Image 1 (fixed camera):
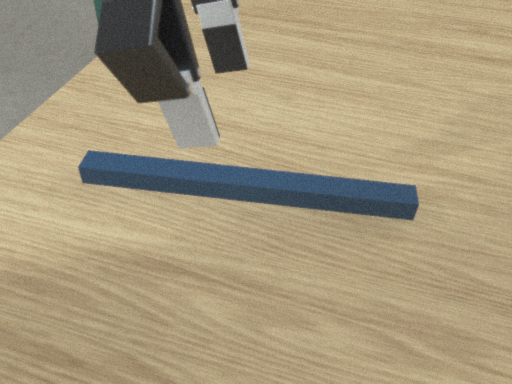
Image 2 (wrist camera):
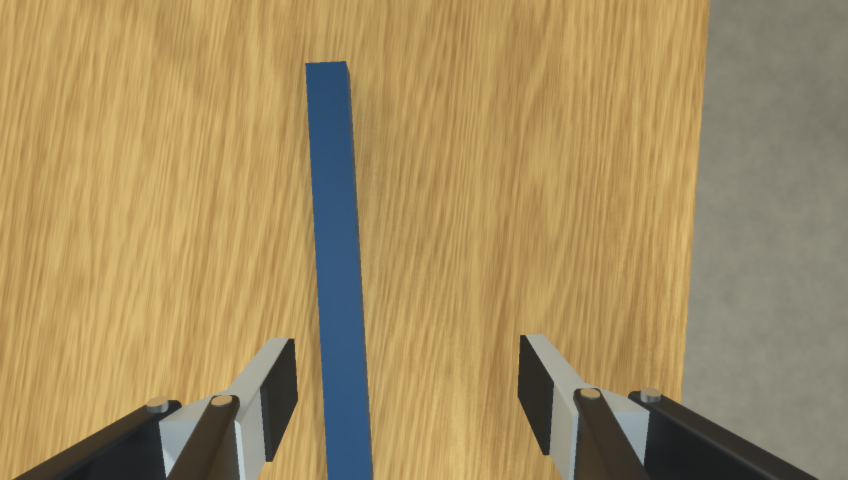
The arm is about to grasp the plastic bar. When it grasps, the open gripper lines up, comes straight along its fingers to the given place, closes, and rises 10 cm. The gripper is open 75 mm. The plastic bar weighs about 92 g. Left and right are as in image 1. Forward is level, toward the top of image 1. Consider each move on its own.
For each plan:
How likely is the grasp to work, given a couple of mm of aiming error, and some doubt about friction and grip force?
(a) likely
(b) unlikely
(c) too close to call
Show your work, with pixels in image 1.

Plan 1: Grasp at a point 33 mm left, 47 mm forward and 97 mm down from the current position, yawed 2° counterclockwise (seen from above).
Open fingertips: (170, 202) and (193, 143)
Their height above the table: 9 mm
Way in: clear.
The fingers overlap it by 11 mm from their tips.
Width at the pads: 21 mm
Once gripped, the pads press on it head-on.
Weight: about 92 g
Center of mass: (245, 184)
The pads can hold that.
Answer: a

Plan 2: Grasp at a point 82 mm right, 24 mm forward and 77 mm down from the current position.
Open fingertips: (325, 208) and (333, 145)
Their height above the table: 29 mm
Way in: clear.
Between the pads: nothing. They close 9 mm short of it.
Answer: b

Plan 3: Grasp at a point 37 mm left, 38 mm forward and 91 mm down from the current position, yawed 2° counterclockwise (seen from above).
Open fingertips: (162, 205) and (187, 144)
Their height above the table: 16 mm
Way in: clear.
The fingers overlap it by 5 mm from their tips.
Width at the pads: 21 mm
Once gripped, the pads press on it head-on.
Weight: about 92 g
Center of mass: (245, 184)
The pads can hold that.
Answer: a
